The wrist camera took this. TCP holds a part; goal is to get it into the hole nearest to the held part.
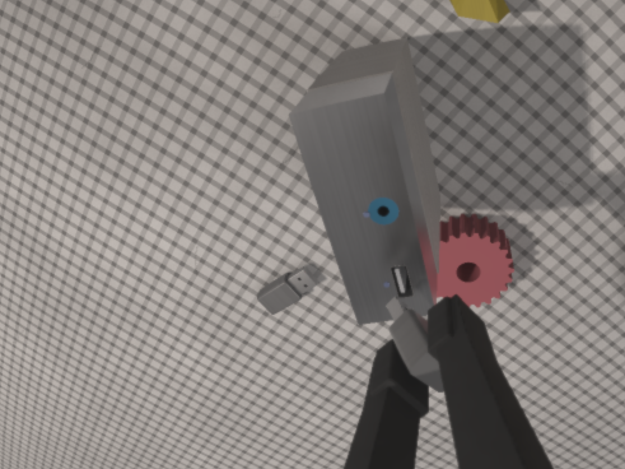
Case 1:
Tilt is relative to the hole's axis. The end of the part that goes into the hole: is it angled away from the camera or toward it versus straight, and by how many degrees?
Away from the camera, 8°
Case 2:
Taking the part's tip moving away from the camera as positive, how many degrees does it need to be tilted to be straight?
-8°
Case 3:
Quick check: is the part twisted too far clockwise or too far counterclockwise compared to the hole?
counterclockwise
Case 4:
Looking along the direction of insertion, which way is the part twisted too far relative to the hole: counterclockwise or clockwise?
counterclockwise
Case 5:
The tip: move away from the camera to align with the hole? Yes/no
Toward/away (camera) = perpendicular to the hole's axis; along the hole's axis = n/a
no
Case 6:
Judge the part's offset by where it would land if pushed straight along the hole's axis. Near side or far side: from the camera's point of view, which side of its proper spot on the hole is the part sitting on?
Far side
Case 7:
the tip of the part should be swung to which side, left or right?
right
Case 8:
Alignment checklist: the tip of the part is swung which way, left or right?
left
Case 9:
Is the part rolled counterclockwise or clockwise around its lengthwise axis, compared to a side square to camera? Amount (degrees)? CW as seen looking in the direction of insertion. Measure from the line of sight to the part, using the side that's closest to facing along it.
counterclockwise, 20°
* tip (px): (402, 310)
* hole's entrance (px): (402, 281)
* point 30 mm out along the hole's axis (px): (395, 341)
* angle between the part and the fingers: 18°
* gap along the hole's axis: 9.1 mm
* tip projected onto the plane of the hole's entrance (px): (404, 293)
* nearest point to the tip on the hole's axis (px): (400, 298)
